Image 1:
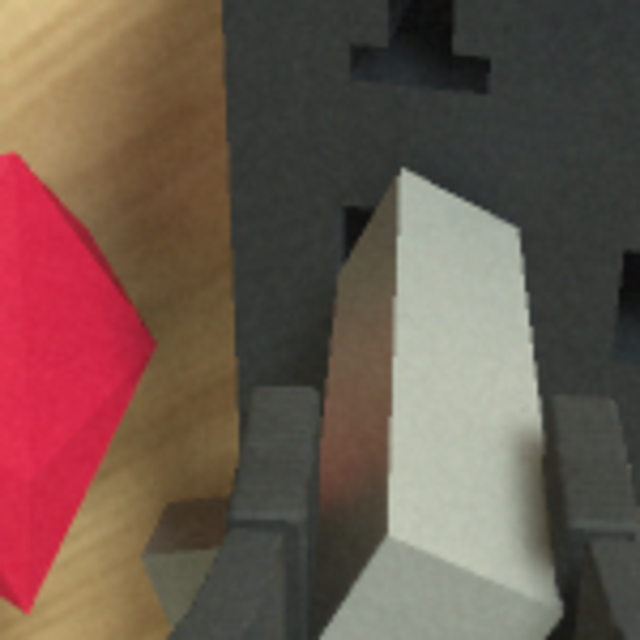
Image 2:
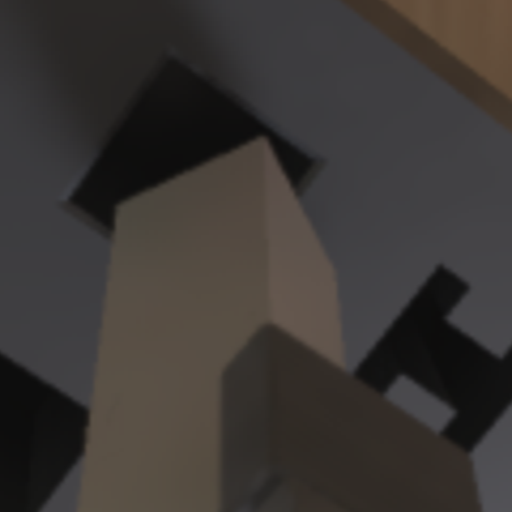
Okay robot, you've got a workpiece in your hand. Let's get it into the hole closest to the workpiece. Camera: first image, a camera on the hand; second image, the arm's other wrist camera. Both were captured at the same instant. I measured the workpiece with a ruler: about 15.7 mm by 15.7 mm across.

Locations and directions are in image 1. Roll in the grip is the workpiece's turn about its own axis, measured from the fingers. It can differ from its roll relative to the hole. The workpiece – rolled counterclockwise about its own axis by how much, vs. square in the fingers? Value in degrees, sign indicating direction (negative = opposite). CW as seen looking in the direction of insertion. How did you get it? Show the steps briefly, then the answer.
Across its tip, its midline runs from [368, 222] to [485, 281]
Square in the fingers, that would run from [361, 249] to [493, 255]
So it's rolled about 26° clockwise
So: -26
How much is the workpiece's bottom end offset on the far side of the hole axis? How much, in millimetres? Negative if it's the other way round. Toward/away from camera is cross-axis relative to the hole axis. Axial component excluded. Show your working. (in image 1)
Image 1: tip at [427, 252], hole at [411, 284]
Image 2: tip at [227, 238], hole at [192, 182]
Let g be the gap along the axis, d the offset away from image 1's camera, and s the offset to the right in image 1
s ≈ 0.6 mm
In image 1 it looks -4.1 mm out along the axis: 0.49 g + 0.87 d = -4.1
In image 2 it looks 5.8 mm out along the axis: 0.26 g - 0.83 d + 0.49 s = 5.8
Solving: g = 2.2 mm, d = -5.9 mm
So: -5.9
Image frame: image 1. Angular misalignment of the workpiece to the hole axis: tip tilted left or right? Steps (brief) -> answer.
Tip at [427, 252]
50 mm back along its center line: [428, 491]
If it were straight, that would be at [345, 500]
The difference has a component of 75.1 px right
At about 11.0 px/mm, that's 75.1 / 11.0 = 6.8 mm
Its tail end leans asin(6.8 / 50) = 8° that way, so its tip points left
So: Left
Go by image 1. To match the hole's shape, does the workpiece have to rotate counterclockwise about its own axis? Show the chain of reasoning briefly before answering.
Across its tip, its midline runs from [368, 222] to [485, 281]
Matched to the hole, that would run from [361, 249] to [493, 255]
So it's rolled about 26° clockwise
So: Yes
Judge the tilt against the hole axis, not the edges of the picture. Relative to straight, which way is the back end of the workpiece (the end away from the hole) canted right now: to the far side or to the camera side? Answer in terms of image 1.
Camera side
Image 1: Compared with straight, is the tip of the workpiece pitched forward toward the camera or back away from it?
The tip is pitched back away from the camera.
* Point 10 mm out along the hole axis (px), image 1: [398, 324]
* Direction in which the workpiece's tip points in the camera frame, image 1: [-0.04, -0.54, 0.84]
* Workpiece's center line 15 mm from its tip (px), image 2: [227, 308]
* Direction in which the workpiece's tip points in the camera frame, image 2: [-0.04, -0.54, 0.84]
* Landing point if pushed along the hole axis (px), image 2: [226, 232]
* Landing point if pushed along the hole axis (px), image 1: [430, 244]
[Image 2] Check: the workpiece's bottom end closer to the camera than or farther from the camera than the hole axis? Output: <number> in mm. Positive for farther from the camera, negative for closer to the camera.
+5.5
